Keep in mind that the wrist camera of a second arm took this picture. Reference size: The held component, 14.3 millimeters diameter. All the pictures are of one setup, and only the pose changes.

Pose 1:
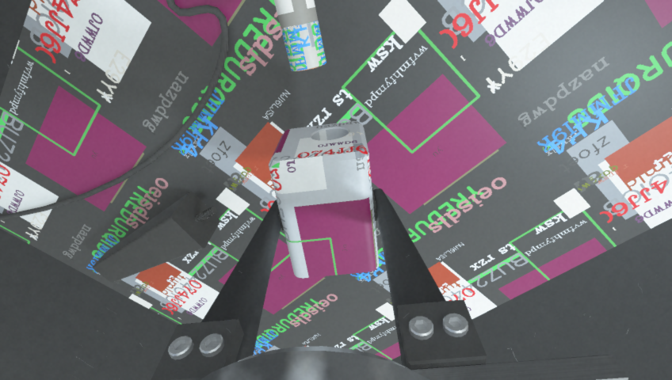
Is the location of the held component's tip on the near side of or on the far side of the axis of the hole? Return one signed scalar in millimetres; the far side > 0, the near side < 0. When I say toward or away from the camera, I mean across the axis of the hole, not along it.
-4.0
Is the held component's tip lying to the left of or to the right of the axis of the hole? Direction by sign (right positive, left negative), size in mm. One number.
-4.5
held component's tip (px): [309, 67]
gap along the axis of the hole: 29.7 mm

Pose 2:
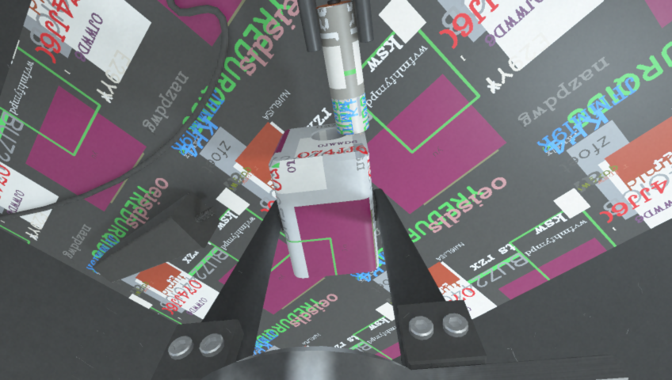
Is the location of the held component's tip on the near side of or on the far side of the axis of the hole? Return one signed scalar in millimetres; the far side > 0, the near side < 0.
0.3
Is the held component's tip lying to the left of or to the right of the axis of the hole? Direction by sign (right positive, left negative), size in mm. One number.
10.5
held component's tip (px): [353, 128]
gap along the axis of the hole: 0.7 mm

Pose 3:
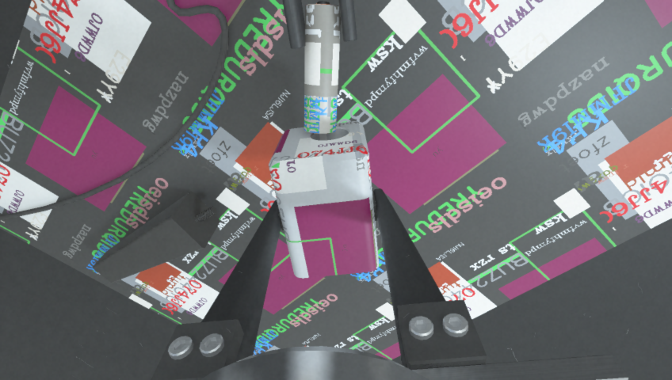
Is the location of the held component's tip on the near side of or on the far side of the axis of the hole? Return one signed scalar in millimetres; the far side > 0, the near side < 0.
2.0
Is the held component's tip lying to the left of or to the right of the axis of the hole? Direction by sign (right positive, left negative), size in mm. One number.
-4.2
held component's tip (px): [320, 130]
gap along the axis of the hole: 1.4 mm

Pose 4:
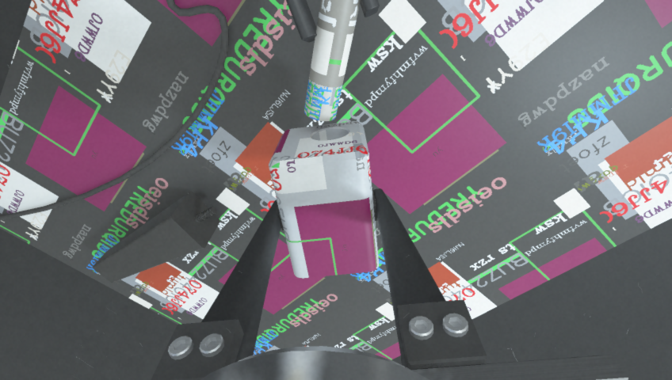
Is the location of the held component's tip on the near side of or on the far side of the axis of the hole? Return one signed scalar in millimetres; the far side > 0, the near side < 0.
4.1
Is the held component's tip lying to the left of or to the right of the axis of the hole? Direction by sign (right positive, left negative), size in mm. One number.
-3.1
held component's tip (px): [319, 114]
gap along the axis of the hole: 8.2 mm

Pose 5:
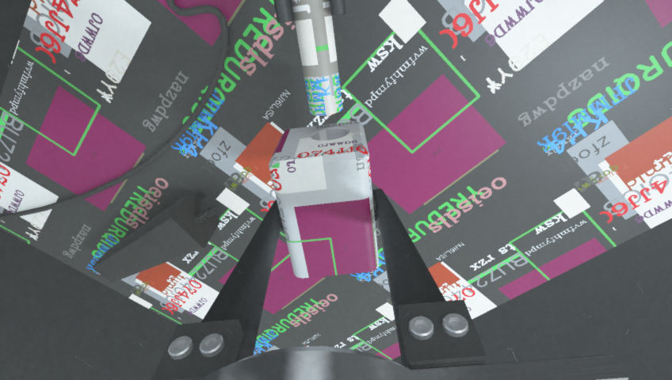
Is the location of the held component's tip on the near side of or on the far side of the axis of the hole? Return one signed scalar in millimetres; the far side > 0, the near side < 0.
-0.9
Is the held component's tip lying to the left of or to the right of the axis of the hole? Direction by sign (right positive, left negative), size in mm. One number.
-0.1
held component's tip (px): [326, 111]
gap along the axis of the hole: 10.3 mm
